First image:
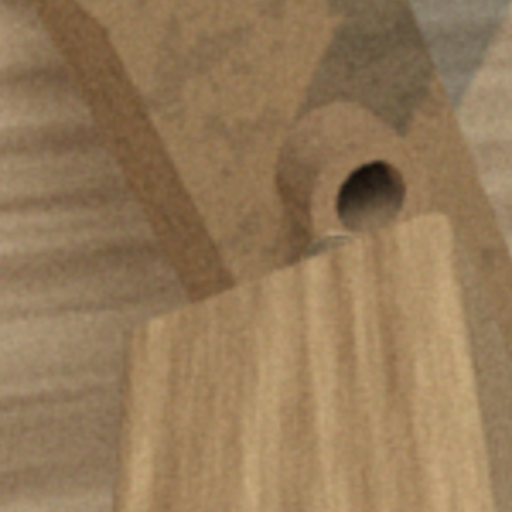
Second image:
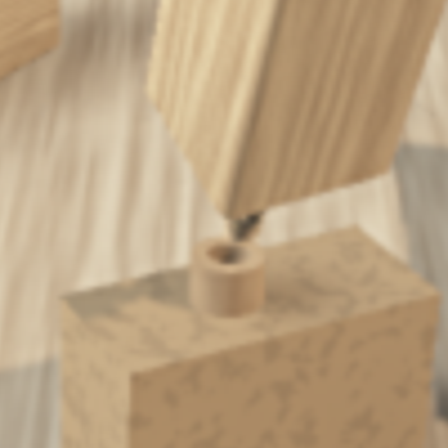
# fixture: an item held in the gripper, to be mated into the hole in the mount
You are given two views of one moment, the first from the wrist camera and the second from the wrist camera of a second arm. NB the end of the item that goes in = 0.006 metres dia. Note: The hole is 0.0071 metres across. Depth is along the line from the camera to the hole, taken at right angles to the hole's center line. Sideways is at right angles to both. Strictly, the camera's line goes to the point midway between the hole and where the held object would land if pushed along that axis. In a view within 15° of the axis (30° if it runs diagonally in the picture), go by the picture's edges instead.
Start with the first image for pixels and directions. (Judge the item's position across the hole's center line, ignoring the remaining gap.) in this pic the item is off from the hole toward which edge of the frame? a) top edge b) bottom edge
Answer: b

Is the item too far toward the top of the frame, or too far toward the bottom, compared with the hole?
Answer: Too far toward the bottom
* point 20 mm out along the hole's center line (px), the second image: (233, 141)
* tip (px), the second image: (241, 229)

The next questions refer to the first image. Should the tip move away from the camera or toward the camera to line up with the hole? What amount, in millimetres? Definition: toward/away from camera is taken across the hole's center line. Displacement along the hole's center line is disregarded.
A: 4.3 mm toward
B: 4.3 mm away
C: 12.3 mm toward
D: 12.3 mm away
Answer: B
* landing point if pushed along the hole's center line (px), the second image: (239, 276)
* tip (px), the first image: (335, 259)
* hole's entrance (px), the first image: (371, 197)
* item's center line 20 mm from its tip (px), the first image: (342, 385)

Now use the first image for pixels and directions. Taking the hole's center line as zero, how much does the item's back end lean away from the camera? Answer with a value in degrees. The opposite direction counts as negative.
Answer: -12
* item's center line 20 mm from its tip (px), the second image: (263, 144)
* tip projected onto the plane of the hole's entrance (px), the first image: (297, 223)

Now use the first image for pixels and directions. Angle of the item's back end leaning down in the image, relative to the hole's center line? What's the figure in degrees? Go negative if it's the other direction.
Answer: 20
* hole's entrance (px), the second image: (228, 253)
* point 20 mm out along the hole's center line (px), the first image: (471, 285)

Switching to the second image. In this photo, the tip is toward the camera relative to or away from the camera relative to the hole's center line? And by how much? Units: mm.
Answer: 7.2 mm toward

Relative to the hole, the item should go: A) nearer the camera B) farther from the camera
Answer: B
